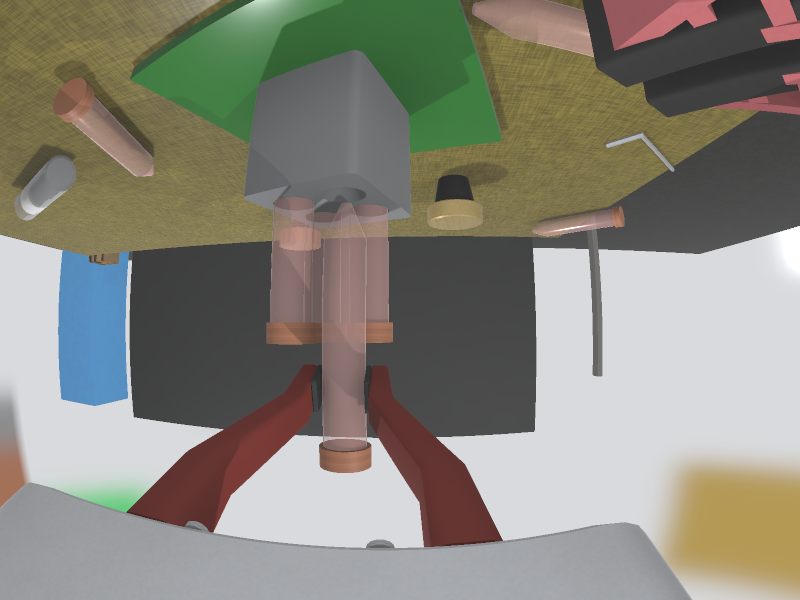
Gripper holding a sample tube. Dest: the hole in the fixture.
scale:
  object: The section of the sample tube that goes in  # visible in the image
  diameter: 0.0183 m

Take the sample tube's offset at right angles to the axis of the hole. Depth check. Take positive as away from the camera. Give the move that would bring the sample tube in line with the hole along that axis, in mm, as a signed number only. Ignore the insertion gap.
-7

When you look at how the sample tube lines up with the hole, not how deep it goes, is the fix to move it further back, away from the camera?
No

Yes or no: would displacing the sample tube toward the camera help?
Yes

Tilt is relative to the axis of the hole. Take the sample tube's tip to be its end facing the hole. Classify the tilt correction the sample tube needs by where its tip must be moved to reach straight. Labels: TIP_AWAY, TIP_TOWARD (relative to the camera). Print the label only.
TIP_TOWARD

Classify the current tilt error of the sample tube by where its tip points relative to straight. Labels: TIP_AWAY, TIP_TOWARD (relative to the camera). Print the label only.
TIP_AWAY

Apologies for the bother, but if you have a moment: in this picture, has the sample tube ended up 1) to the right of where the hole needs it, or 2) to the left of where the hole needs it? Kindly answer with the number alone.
1
